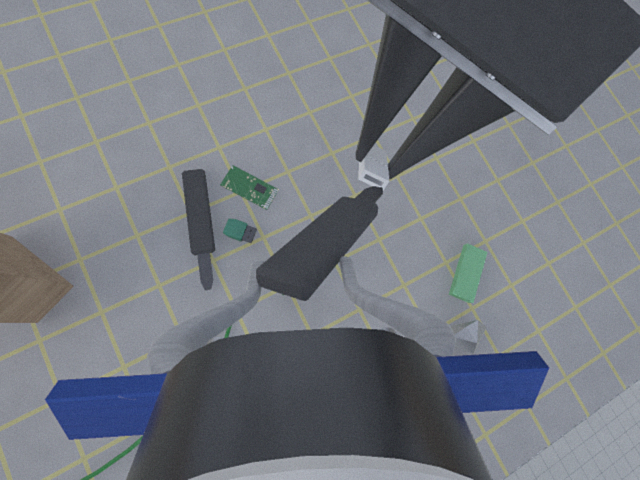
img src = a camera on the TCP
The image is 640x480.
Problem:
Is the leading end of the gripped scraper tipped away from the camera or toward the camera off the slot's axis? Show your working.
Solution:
Leading end at (378, 187)
50 mm back along its center line: (346, 219)
If it were straight, that would be at (380, 238)
The difference has a component of 16.6 px toward the camera
At about 1.82 px/mm, that's 16.6 / 1.82 = 9.1 mm
Its rear end leans asin(9.1 / 50) = 10° that way, so its leading end points away from the camera
Answer: away
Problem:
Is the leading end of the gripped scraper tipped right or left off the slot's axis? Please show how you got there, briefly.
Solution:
Leading end at (378, 187)
50 mm back along its center line: (346, 219)
If it were straight, that would be at (380, 238)
The difference has a component of 33.3 px left
At about 2.21 px/mm, that's 33.3 / 2.21 = 15.1 mm
Its rear end leans asin(15.1 / 50) = 18° that way, so its leading end points right
Answer: right
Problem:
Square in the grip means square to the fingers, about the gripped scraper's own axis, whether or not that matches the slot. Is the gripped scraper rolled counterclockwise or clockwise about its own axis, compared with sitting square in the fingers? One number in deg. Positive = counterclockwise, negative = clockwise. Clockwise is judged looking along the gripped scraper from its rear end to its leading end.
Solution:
-4
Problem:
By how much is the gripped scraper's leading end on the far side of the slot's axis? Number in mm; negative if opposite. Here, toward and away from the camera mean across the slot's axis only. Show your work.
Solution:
Leading end at (378, 187), slot at (373, 180)
Gap along the axis ≈ 5.7 mm
Pushed straight in, it lands at (377, 182)
Its miss has a component of 2.6 px away from the camera
Scale that way ≈ 1.56 px/mm
Offset = 2.6 / 1.56 = 1.7 mm
Answer: 1.7
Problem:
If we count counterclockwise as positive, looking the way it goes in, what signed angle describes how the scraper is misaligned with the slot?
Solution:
25°
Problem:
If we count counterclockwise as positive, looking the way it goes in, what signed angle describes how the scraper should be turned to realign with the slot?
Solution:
-25°
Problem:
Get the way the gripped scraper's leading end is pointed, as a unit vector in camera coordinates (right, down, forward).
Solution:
[0.42, -0.41, 0.81]
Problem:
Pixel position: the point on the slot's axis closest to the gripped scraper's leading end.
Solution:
(373, 184)
